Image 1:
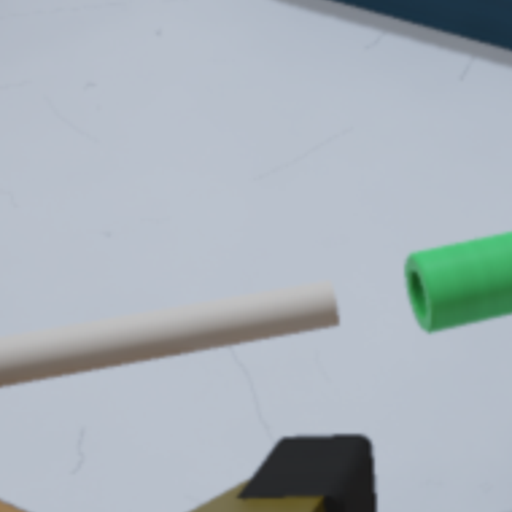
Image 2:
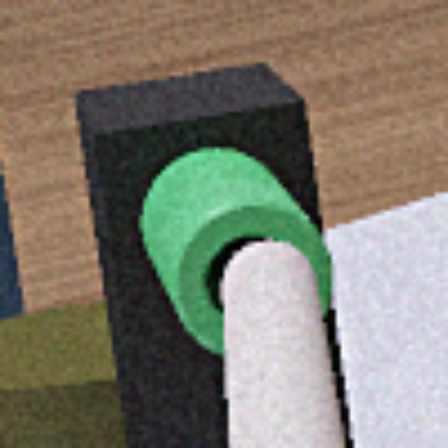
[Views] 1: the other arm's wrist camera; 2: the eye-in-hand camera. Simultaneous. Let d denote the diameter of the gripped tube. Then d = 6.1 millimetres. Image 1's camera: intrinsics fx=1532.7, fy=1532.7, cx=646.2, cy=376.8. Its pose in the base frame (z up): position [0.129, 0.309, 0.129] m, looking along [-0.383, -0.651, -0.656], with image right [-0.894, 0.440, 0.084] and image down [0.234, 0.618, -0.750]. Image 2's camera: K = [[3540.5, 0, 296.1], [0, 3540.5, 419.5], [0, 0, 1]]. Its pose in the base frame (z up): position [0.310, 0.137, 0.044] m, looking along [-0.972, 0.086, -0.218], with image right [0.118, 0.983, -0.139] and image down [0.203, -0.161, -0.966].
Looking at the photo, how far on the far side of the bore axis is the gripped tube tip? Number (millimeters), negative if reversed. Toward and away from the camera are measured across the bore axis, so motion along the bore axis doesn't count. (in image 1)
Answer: -1.0
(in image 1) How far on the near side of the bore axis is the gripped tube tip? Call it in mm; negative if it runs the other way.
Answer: +1.0
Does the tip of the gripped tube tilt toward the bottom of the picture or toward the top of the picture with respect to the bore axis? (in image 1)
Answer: down
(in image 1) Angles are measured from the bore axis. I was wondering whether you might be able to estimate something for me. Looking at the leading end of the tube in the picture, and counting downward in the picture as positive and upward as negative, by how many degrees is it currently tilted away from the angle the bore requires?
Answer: +2°
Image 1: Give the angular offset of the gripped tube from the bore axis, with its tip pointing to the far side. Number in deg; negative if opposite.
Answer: -5
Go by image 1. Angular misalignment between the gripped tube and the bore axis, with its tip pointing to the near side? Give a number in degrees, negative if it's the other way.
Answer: +5
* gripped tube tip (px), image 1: (333, 303)
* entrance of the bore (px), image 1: (417, 294)
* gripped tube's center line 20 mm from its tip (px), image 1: (175, 331)
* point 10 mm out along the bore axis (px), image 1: (344, 310)
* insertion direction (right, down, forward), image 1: [0.89, -0.23, 0.38]
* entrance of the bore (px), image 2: (253, 281)
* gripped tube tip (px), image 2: (269, 287)
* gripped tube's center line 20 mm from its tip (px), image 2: (277, 355)
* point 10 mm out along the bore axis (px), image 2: (270, 307)
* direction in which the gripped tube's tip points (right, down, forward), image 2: [-0.03, -0.24, 0.97]
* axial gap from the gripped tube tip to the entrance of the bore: 11.4 mm
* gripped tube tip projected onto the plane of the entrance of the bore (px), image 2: (250, 258)
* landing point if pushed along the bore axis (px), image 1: (417, 284)
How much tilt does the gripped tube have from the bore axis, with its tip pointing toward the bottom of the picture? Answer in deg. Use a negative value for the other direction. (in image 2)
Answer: -2
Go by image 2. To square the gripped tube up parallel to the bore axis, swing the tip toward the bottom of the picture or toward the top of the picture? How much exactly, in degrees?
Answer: 2° down
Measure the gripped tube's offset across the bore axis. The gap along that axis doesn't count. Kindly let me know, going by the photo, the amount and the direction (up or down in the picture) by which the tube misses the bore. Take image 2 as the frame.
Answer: Up, 1.5 mm
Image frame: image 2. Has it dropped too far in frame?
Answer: No
